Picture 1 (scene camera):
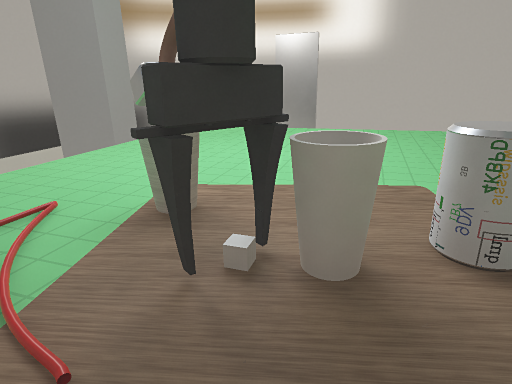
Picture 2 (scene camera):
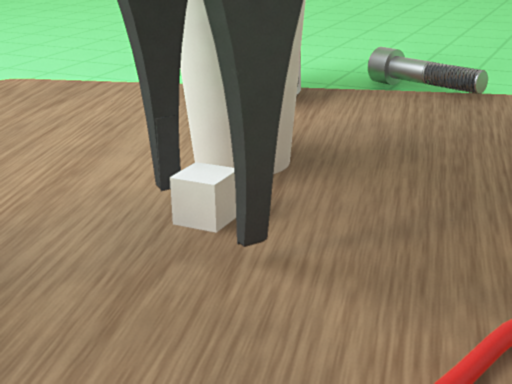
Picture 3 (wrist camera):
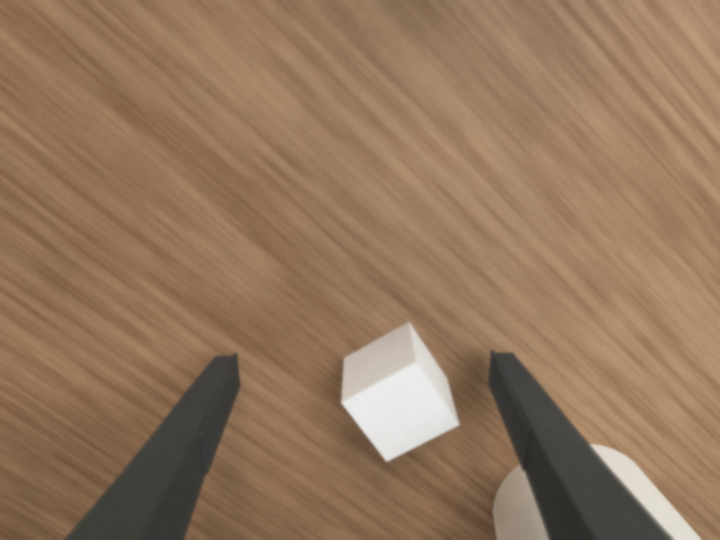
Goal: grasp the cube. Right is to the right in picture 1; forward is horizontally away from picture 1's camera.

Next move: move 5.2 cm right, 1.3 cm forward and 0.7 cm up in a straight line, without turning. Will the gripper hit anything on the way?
Yes.
